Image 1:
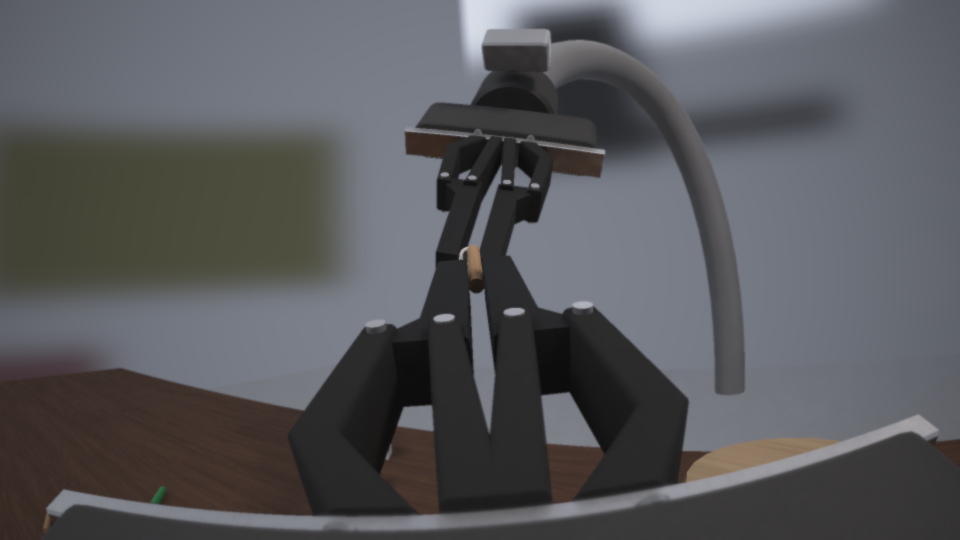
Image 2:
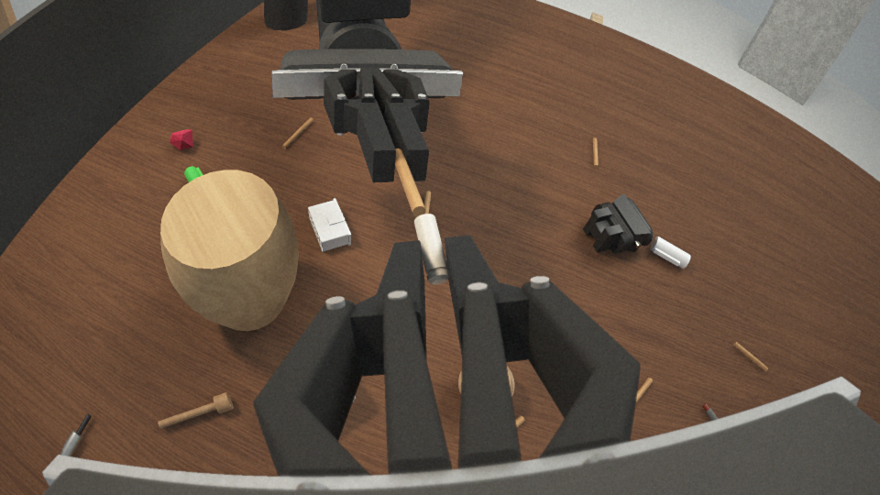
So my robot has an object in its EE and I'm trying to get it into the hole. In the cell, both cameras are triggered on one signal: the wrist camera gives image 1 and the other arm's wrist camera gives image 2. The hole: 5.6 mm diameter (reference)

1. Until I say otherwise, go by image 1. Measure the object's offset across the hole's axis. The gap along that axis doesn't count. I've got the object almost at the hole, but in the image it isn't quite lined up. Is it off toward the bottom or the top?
top

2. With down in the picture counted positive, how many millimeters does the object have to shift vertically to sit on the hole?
2 mm

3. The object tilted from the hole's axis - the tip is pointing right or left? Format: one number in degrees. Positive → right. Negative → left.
1.0

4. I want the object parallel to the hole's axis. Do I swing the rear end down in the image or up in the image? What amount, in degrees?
up, 28.4°

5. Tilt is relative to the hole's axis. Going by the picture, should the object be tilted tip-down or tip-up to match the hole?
tip-down

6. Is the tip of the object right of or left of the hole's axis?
right

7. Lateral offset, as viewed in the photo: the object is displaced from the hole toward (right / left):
Right
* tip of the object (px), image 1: (473, 250)
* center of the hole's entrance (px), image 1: (469, 256)
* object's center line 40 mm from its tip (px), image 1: (475, 278)
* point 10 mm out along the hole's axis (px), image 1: (469, 249)
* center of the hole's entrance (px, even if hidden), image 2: (424, 218)
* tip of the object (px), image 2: (419, 211)
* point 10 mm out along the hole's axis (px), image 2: (419, 195)
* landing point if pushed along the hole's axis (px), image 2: (420, 217)
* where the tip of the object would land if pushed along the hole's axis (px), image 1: (473, 252)
